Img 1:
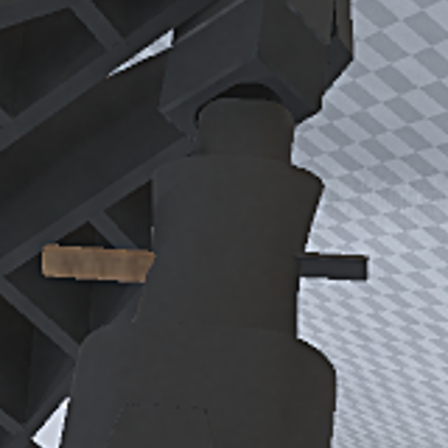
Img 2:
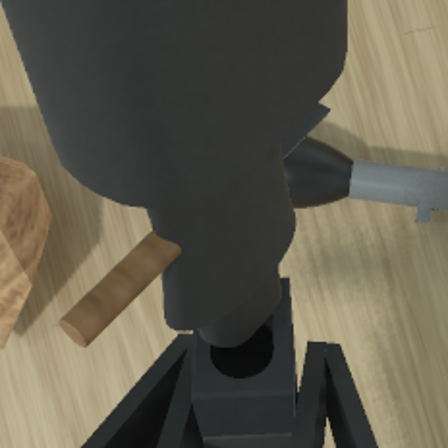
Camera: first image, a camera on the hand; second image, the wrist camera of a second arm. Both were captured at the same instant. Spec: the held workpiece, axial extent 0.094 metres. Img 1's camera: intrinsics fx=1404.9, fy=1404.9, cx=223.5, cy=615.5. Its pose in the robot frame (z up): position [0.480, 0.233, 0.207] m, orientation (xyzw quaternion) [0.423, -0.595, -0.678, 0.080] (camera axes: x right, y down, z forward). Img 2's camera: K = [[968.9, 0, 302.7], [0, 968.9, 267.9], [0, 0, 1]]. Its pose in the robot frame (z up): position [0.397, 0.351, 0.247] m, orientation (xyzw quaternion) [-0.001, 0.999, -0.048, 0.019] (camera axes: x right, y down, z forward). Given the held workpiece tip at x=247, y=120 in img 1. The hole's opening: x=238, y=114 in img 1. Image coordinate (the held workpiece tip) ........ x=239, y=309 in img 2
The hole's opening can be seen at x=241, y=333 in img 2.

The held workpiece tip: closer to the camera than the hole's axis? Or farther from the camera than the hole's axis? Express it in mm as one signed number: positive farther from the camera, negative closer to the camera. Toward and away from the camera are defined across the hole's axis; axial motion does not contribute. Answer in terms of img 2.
1.6
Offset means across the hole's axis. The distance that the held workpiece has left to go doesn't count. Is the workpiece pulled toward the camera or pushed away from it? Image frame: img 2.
pushed
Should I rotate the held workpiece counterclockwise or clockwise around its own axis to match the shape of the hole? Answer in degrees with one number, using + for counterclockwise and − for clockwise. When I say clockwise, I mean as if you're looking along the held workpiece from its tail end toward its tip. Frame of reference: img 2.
39
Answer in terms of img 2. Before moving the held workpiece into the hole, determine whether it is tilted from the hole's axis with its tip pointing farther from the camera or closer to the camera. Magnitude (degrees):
0°
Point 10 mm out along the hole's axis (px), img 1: x=225, y=192
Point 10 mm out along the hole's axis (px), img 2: x=232, y=276
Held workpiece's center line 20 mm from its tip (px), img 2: x=217, y=176
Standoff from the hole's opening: 1.8 mm
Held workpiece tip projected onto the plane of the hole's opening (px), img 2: x=240, y=319
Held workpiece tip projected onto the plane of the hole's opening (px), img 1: x=249, y=106
